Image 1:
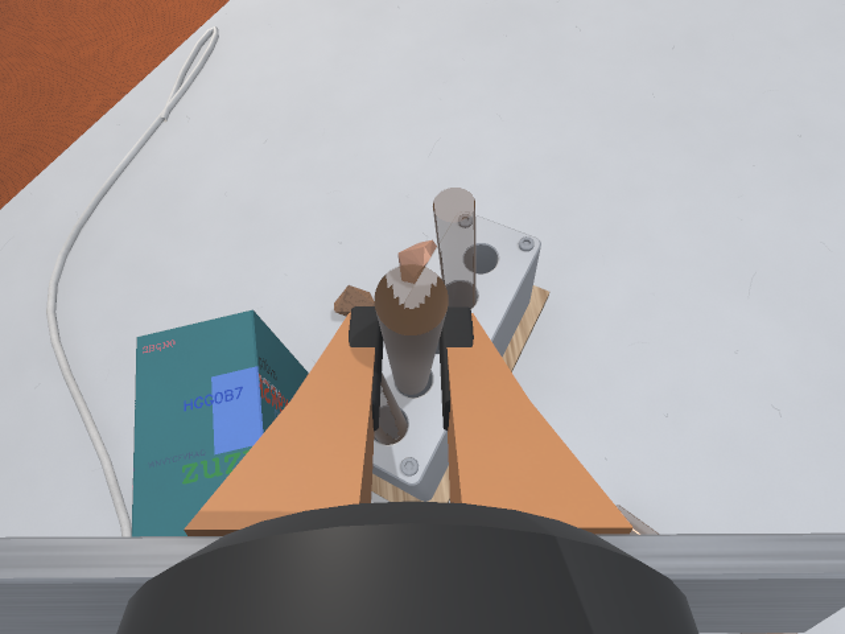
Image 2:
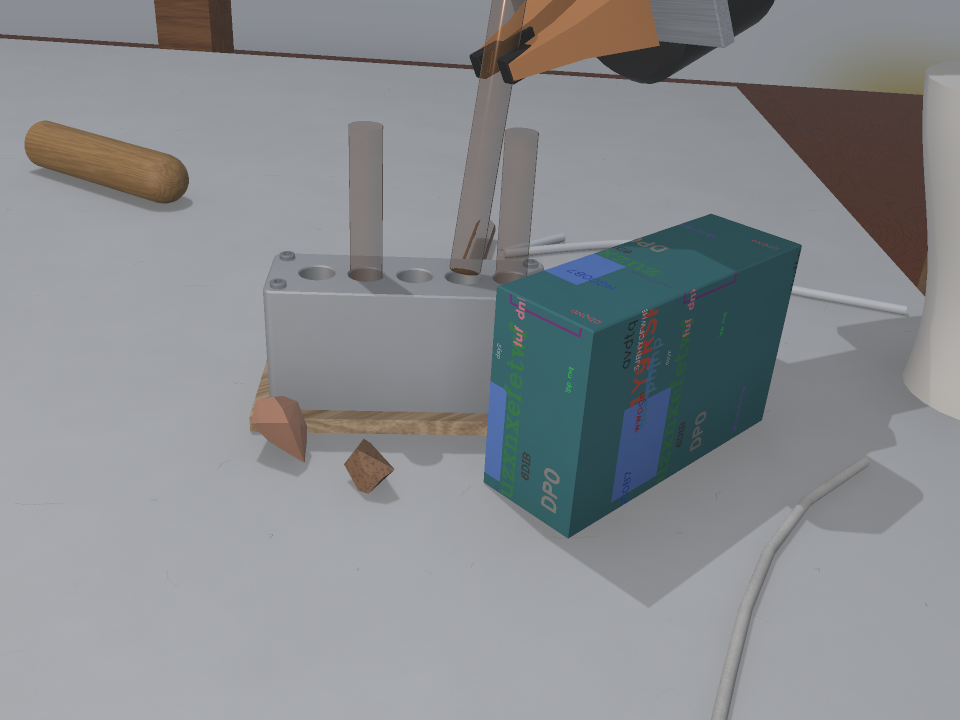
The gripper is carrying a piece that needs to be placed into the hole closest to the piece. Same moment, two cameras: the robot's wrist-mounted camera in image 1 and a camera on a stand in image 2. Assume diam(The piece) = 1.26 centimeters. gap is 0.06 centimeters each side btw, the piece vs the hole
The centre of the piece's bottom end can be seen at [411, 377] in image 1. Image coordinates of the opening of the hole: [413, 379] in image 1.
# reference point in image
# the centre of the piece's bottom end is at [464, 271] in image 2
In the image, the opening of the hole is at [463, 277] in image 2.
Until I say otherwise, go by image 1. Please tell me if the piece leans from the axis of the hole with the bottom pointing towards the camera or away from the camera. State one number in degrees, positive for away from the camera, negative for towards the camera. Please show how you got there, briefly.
If it were straight, the piece would be seen about 20° from end-on
It's seen about 7° from end-on
Its top leans 20 - 7 = 13° towards the camera, so its bottom points away from the camera
So: 13
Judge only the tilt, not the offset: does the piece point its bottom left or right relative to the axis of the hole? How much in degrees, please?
left, 2°
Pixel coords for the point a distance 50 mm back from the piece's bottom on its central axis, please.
[411, 355]
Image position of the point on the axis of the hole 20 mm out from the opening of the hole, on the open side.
[407, 360]
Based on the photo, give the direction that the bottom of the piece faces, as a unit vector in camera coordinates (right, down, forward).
[-0.02, 0.24, 0.97]
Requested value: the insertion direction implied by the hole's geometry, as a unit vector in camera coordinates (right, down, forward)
[0.09, 0.42, 0.90]
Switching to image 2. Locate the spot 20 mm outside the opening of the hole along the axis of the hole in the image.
[465, 229]
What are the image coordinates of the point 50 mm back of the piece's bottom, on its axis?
[485, 144]
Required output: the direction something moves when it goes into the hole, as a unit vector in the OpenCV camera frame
[-0.06, 0.88, 0.48]
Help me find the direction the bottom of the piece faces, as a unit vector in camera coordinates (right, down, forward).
[-0.17, 0.94, 0.29]
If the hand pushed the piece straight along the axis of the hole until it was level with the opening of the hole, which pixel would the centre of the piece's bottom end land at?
[464, 277]
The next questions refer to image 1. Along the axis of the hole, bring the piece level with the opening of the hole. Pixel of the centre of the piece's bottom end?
[411, 379]
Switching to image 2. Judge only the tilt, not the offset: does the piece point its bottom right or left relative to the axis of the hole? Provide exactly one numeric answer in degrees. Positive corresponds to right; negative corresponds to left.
-6
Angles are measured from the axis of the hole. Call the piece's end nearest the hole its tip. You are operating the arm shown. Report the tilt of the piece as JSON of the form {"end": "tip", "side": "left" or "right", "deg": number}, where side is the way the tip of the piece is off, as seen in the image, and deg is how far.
{"end": "tip", "side": "left", "deg": 6}
